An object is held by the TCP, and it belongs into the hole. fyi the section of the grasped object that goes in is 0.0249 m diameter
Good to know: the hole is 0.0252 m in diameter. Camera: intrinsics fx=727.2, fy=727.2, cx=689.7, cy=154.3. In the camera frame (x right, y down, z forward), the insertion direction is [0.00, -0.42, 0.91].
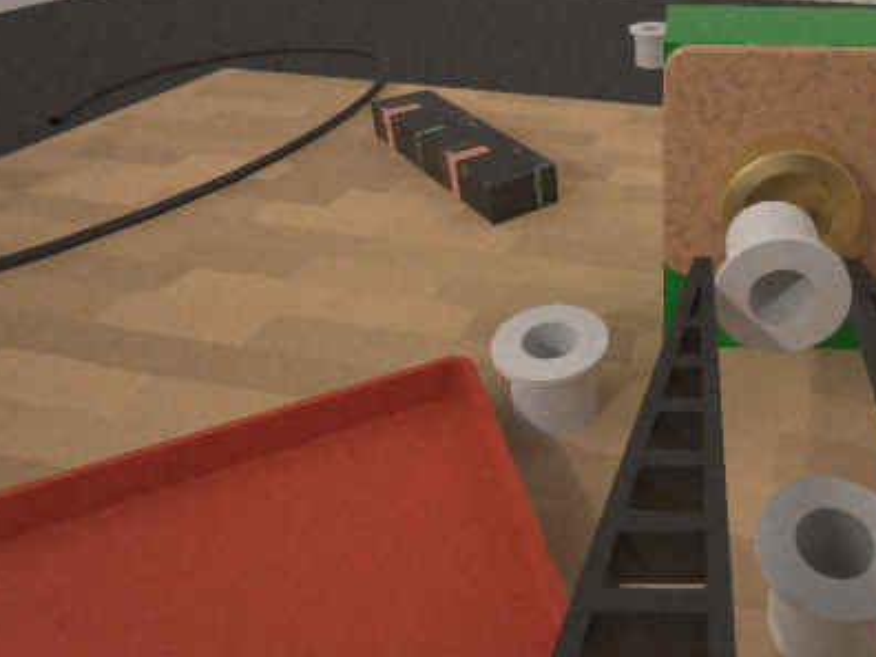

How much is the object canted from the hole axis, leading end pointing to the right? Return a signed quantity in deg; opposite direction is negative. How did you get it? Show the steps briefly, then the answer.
Leading end at [771, 240]
20 mm back along its center line: [779, 283]
If it were straight, that would be at [779, 283]
The difference has a component of 0.2 px to the left
At about 4.03 px/mm, that's 0.2 / 4.03 = 0.0 mm
Its rear end leans asin(0.0 / 20) = 0° that way
Answer: 0
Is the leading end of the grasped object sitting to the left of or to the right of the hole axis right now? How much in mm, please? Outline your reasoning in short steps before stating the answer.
Leading end at [771, 240], hole at [790, 216]
Gap along the axis ≈ 7.3 mm
Pushed straight in, it lands at [768, 227]
Its miss has a component of 23.9 px to the left
Scale that way ≈ 3.57 px/mm
Offset = 23.9 / 3.57 = 6.7 mm
Answer: 6.7 mm left
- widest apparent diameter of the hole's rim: 90 px
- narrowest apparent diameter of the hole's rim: 77 px
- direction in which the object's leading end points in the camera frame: [0.00, -0.43, 0.90]
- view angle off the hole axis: 31 degrees
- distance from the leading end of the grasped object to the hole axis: 7.0 mm
